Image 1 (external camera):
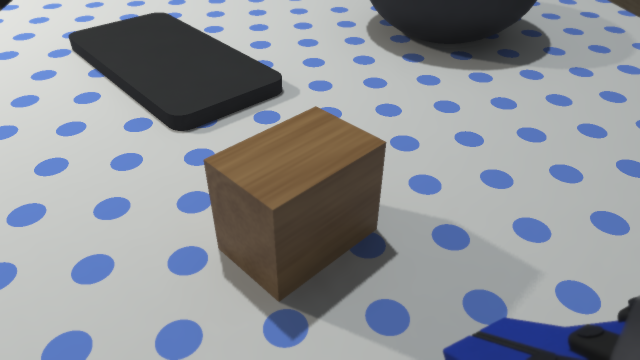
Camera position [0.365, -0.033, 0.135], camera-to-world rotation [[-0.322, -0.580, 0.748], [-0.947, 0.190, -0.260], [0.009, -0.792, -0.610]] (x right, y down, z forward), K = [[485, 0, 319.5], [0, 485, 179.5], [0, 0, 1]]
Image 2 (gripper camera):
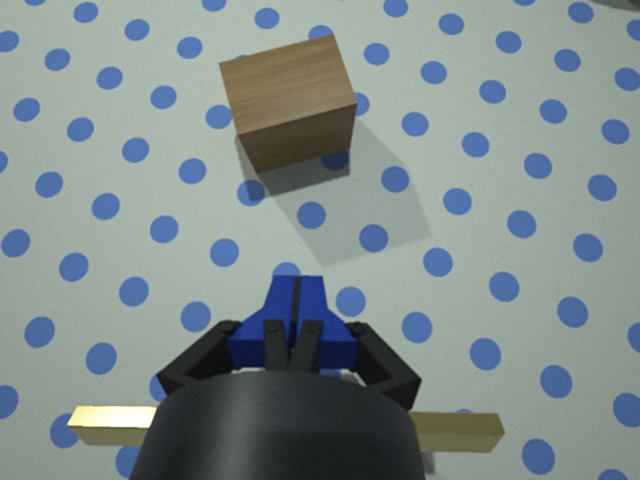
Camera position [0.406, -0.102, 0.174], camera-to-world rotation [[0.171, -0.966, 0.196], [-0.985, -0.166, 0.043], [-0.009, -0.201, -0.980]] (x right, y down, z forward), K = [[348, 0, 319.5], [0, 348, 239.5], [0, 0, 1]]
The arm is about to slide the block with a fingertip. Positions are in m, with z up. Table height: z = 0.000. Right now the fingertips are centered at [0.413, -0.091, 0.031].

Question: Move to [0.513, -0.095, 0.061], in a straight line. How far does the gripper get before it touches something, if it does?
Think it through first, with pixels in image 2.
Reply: Path of the gripper's tip: [298, 289] to [353, 24]
Height above the table: 0.031 m to 0.061 m
Nothing is in the way.
Answer: All the way

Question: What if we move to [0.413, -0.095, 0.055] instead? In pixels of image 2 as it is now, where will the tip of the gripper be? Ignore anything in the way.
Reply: [307, 288]

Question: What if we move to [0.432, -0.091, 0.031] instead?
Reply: [307, 243]

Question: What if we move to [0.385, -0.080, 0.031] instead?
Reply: [258, 355]

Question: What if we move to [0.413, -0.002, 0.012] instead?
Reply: [117, 260]
